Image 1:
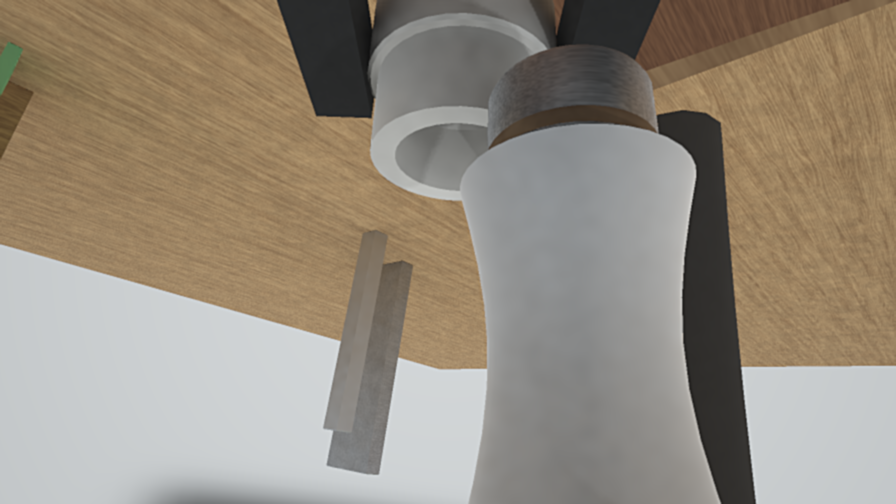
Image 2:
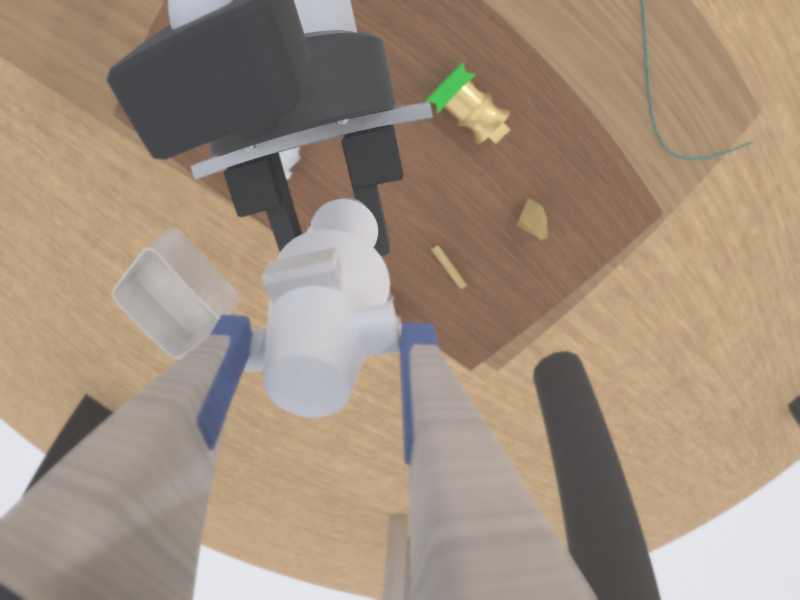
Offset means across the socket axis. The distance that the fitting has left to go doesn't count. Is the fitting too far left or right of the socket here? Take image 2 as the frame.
right
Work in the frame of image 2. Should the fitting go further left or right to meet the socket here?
left
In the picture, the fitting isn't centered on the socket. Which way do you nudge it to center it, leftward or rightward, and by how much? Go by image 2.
Leftward, 1.9 mm
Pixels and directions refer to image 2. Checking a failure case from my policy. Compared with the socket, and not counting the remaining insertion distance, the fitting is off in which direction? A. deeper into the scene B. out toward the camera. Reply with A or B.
B
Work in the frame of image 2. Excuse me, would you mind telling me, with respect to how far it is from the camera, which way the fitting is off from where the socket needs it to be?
Too near the camera
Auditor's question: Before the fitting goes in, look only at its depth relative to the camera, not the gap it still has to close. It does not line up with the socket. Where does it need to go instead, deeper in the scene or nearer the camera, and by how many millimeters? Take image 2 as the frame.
Deeper in the scene, 19.7 mm
